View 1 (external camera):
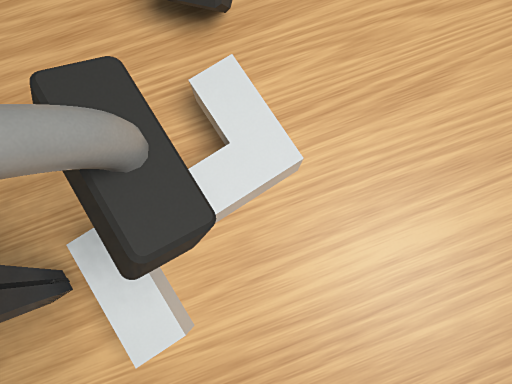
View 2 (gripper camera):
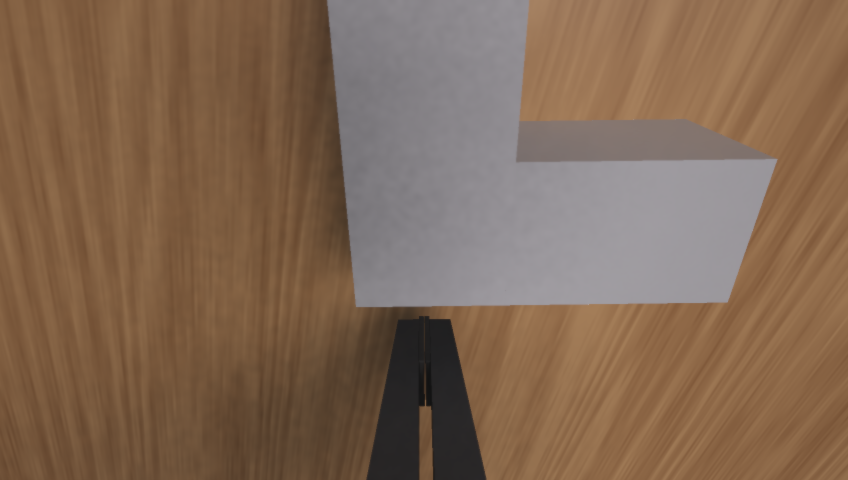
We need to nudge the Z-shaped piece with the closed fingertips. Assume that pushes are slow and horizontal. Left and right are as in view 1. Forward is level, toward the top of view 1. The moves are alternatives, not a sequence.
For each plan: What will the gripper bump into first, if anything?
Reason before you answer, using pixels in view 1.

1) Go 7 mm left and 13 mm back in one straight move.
Path of the gripper's tip: [58, 286] to [42, 312]
Height above the table: 13 mm to 13 mm
Nothing is in the way.
Answer: Nothing

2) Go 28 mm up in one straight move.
Path of the gripper's tip: [58, 286] to [28, 290]
Height above the table: 13 mm to 41 mm
Nothing is in the way.
Answer: Nothing
